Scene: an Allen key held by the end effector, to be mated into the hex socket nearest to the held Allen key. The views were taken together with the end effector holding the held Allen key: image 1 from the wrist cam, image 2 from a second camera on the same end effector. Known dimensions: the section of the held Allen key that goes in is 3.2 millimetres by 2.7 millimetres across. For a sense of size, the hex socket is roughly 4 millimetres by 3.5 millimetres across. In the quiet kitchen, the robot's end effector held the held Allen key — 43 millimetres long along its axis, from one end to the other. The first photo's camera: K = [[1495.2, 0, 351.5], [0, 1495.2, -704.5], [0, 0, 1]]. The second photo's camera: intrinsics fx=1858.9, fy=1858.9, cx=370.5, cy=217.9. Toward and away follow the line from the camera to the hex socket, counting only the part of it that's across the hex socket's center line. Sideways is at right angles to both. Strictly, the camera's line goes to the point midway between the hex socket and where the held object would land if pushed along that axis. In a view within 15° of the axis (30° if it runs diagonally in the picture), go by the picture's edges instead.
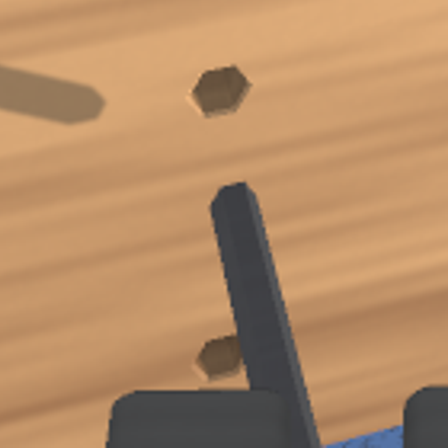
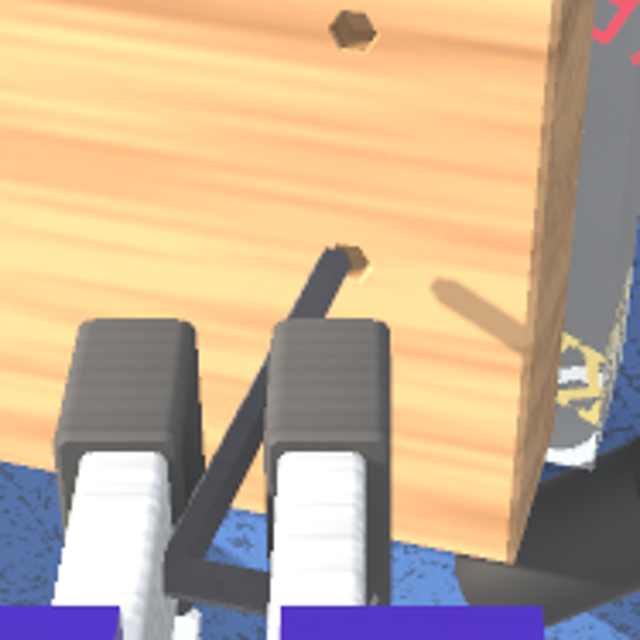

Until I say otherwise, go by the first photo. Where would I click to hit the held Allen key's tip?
(232, 198)
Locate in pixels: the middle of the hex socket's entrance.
(219, 92)
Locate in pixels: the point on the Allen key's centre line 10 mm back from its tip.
(265, 337)
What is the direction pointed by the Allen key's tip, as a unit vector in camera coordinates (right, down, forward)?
[-0.27, -0.27, 0.92]
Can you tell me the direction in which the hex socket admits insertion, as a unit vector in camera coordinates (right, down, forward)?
[-0.27, -0.27, 0.92]
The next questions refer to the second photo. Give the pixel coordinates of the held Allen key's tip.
(335, 260)
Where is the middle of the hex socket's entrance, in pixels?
(349, 263)
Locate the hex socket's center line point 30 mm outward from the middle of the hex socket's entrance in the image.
(245, 468)
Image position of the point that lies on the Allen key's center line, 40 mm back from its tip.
(179, 562)
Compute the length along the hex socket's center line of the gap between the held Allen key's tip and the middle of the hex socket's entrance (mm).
5 mm
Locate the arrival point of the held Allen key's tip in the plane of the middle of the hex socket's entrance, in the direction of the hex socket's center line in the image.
(351, 229)
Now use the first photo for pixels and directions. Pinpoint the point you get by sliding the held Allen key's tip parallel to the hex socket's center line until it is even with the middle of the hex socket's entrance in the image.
(217, 136)
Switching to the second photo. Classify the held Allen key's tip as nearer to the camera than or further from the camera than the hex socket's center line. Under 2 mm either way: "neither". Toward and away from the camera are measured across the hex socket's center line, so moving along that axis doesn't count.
nearer
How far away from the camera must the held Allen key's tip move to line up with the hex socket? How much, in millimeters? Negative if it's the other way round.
4
